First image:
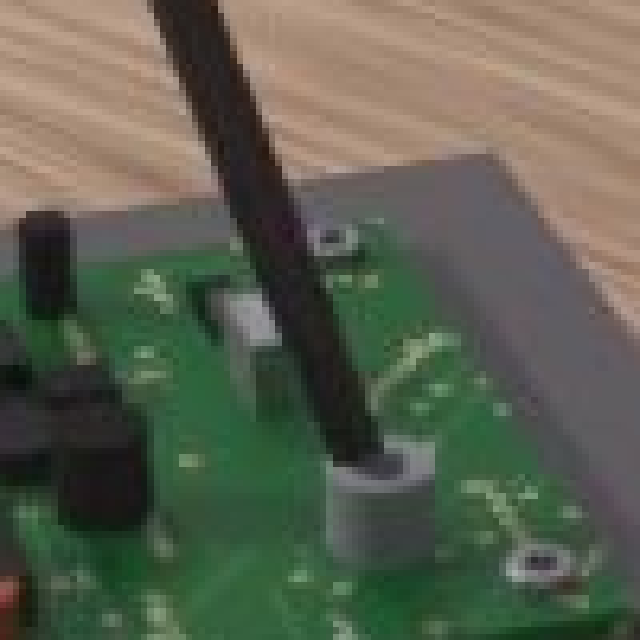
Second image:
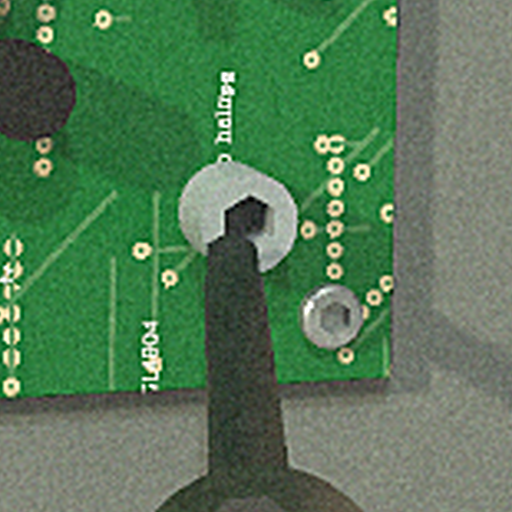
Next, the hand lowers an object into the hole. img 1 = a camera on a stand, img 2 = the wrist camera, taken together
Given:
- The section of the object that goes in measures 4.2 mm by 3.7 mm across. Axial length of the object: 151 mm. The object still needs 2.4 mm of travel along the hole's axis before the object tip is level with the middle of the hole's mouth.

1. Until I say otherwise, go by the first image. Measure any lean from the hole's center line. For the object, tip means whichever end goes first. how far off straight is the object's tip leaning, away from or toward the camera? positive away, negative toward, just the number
+5°

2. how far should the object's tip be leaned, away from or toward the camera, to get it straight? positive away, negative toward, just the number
-5°

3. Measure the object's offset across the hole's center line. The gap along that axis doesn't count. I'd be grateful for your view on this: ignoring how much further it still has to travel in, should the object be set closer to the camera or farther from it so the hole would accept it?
farther

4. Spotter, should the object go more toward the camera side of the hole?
No

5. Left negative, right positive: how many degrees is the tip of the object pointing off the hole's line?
16°

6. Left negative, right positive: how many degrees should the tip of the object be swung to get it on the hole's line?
-16°

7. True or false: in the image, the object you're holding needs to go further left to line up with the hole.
False

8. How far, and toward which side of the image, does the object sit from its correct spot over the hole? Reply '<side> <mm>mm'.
left 1.6mm

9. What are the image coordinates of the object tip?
(357, 453)

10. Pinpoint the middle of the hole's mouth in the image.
(380, 464)

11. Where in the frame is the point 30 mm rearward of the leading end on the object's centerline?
(216, 89)

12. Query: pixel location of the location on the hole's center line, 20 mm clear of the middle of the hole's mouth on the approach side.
(371, 203)

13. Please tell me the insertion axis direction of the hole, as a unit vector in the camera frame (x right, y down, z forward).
[0.05, 0.91, 0.41]

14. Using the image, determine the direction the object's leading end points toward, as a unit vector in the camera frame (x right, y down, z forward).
[0.33, 0.83, 0.45]

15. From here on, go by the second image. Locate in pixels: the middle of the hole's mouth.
(249, 224)

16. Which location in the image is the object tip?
(231, 257)

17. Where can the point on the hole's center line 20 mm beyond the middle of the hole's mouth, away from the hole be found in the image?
(340, 277)

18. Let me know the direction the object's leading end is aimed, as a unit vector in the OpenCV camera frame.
[0.02, -0.04, 1.00]

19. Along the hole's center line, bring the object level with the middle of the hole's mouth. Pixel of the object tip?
(222, 251)

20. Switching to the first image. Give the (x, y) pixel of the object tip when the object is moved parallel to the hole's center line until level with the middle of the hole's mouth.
(358, 483)
